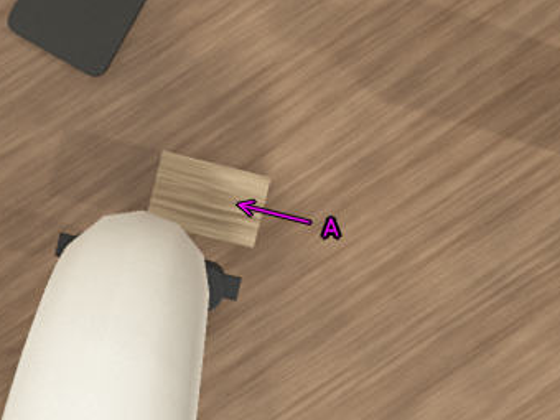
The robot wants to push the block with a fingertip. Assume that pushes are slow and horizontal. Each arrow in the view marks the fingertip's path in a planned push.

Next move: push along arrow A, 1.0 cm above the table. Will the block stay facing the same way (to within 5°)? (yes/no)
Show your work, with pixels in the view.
The push goes from (309, 222) to (239, 204).
In the view, it goes mostly left.
The center of mass is at (208, 198).
The push's line passes through the center of mass.
Pushing left, through the center of mass, slides it with almost no turn.
Answer: yes
